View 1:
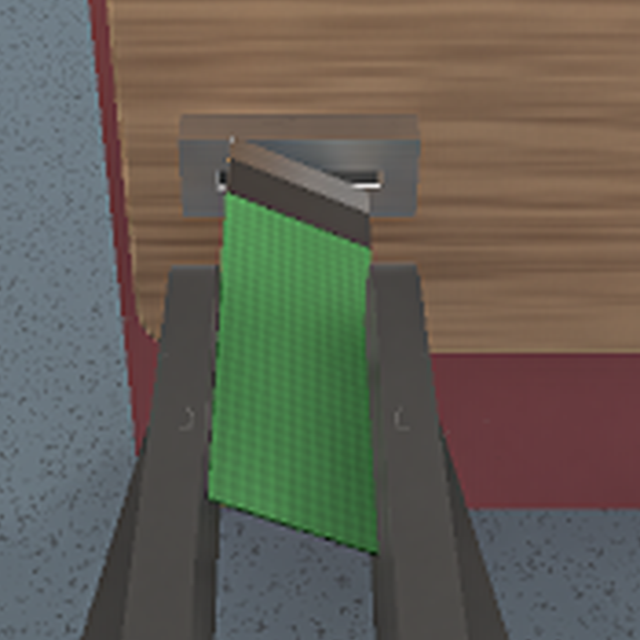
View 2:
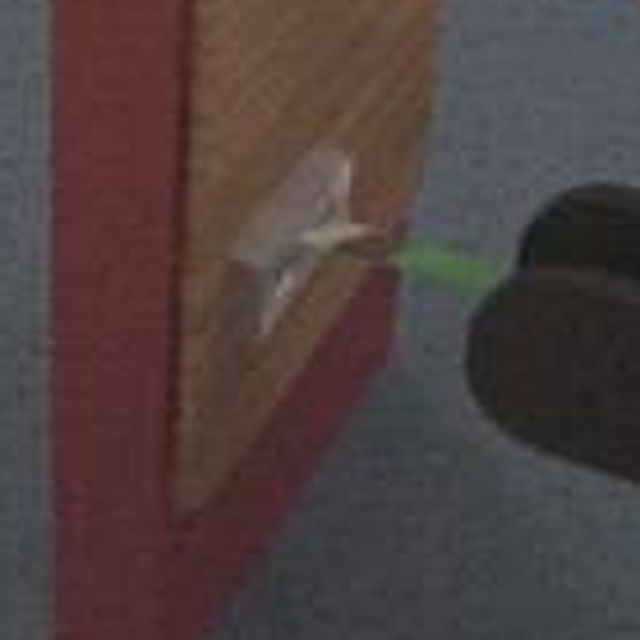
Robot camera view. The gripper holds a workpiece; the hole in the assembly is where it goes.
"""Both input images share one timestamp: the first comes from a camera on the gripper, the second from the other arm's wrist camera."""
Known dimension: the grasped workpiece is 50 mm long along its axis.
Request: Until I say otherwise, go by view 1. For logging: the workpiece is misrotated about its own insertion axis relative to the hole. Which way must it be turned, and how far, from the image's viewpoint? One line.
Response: counterclockwise 27 degrees
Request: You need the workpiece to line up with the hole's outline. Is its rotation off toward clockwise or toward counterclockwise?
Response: It's off toward clockwise.
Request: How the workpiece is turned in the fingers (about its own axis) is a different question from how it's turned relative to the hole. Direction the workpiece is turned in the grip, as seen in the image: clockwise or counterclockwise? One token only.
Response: clockwise
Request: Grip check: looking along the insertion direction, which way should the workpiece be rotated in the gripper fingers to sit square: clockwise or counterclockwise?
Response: Counterclockwise
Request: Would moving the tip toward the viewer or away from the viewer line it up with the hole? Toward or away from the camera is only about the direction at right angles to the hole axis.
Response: Away
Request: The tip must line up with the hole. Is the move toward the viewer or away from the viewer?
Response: Away
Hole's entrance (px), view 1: [299, 179]
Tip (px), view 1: [299, 166]
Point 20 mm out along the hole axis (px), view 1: [300, 298]
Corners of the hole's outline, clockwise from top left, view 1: [219, 172], [379, 172], [378, 186], [219, 186]
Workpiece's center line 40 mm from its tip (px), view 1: [299, 439]
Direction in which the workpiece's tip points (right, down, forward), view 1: [0.01, -0.62, 0.78]
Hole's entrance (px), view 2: [307, 247]
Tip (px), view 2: [323, 229]
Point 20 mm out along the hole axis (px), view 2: [467, 293]
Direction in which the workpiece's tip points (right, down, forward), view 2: [-0.92, -0.28, 0.26]
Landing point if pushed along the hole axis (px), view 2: [309, 226]
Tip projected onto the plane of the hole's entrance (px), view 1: [299, 157]
